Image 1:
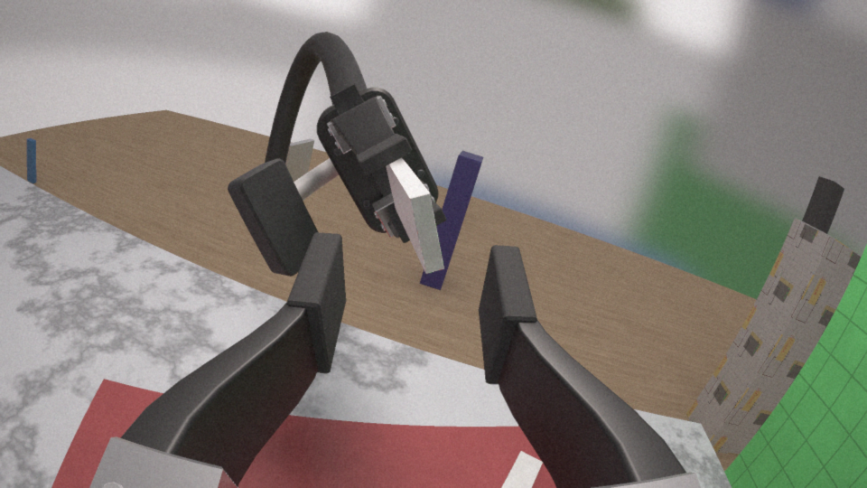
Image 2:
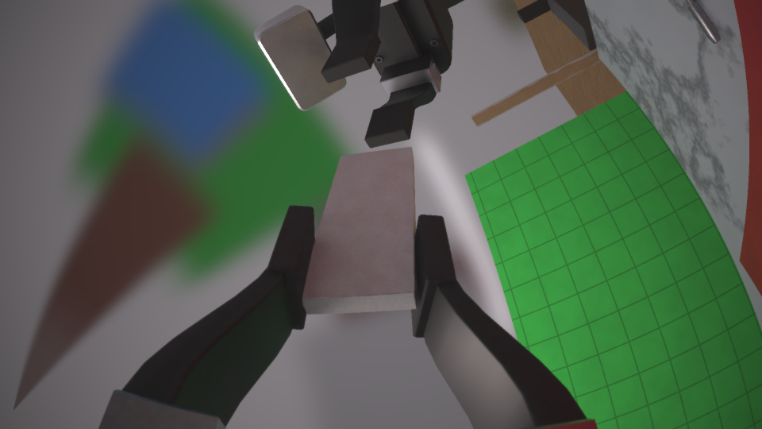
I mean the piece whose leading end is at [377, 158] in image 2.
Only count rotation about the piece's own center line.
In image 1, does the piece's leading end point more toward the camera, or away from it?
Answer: Toward
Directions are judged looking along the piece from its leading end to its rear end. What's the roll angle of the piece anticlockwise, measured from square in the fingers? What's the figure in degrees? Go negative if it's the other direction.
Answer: -15
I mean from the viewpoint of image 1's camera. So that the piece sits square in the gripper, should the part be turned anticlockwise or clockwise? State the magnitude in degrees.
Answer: 15° anticlockwise
